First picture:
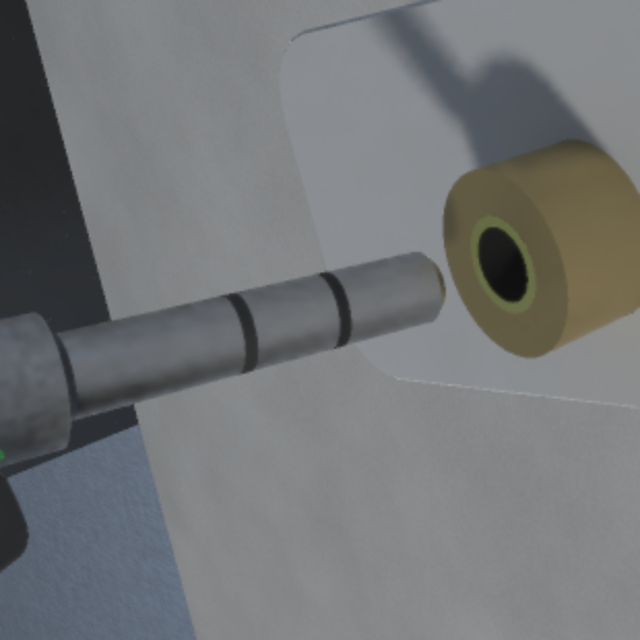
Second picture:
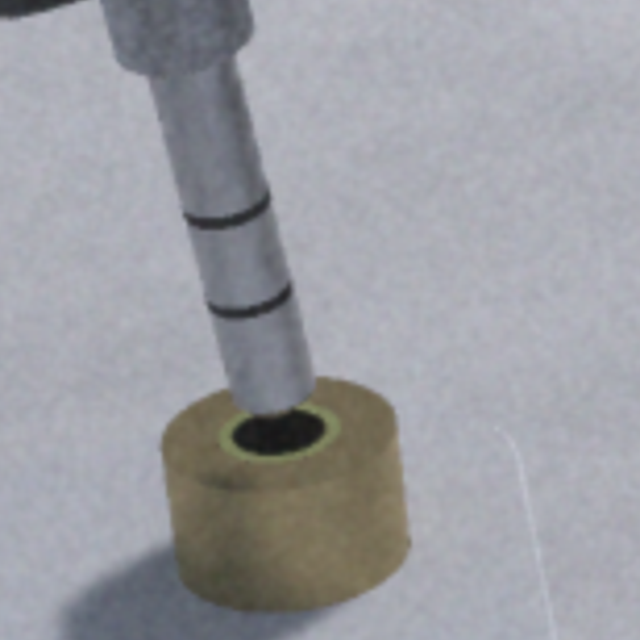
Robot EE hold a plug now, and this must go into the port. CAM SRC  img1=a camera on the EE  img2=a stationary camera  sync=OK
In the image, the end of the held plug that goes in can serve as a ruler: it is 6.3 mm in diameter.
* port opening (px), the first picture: (502, 264)
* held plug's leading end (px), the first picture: (432, 284)
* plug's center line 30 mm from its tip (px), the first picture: (47, 381)
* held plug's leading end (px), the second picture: (277, 399)
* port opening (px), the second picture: (279, 432)
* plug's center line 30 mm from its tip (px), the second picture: (185, 40)
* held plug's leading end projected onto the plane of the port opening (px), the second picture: (284, 457)
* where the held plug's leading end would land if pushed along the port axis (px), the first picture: (478, 266)

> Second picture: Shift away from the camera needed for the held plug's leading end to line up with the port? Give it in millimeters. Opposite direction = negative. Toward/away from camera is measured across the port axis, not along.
3.9

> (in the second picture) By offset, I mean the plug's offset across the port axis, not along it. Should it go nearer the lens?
No

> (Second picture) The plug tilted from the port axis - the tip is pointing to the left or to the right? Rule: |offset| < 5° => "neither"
right

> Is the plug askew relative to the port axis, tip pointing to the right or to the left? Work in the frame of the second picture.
right

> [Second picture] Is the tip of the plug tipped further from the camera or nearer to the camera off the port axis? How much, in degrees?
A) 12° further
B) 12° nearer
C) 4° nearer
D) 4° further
D

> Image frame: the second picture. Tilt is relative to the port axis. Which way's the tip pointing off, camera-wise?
Away from the camera.

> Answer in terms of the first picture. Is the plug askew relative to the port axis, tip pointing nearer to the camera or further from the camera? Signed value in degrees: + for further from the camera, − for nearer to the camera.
-2

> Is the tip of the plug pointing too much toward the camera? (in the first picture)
Yes
